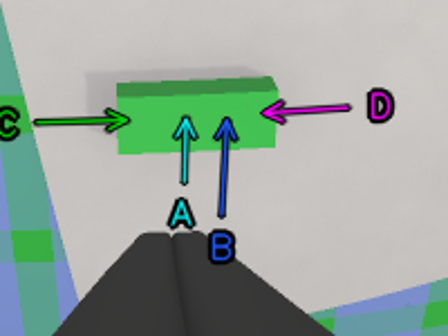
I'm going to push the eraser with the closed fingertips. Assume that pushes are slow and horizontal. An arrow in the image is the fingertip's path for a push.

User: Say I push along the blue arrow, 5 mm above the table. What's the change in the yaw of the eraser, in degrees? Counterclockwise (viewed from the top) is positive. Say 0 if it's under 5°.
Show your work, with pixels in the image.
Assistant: The push goes from (221, 215) to (226, 120).
In the image, it goes mostly up.
The center of mass is at (196, 115).
The push's line passes right of the center of mass.
Pushing up, right of the center of mass, turns it counterclockwise.
Answer: 20
